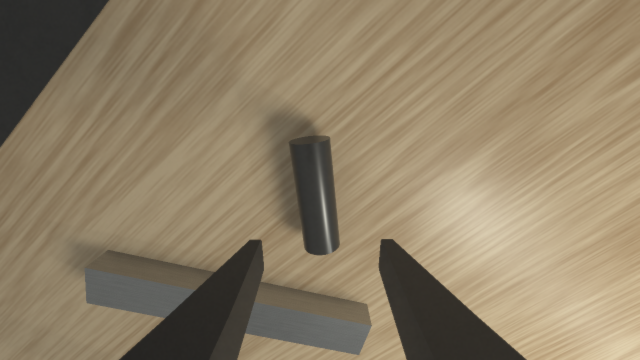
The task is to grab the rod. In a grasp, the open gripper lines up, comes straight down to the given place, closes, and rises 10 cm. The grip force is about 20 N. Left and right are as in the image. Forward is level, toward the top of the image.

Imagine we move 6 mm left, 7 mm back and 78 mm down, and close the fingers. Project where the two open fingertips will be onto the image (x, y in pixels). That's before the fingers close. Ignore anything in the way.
(276, 201) and (349, 201)

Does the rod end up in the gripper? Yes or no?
No

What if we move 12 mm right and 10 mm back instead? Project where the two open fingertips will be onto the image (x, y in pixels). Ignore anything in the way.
(287, 269) and (401, 269)

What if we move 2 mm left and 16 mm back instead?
(261, 279) and (373, 279)

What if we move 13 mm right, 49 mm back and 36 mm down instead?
(297, 283) and (381, 283)

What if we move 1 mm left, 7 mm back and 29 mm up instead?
(246, 312) and (391, 312)

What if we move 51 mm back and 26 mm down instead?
(277, 296) and (365, 295)

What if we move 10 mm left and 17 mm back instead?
(245, 281) and (357, 281)

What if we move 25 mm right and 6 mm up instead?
(314, 260) and (436, 260)

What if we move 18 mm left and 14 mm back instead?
(229, 276) and (342, 276)
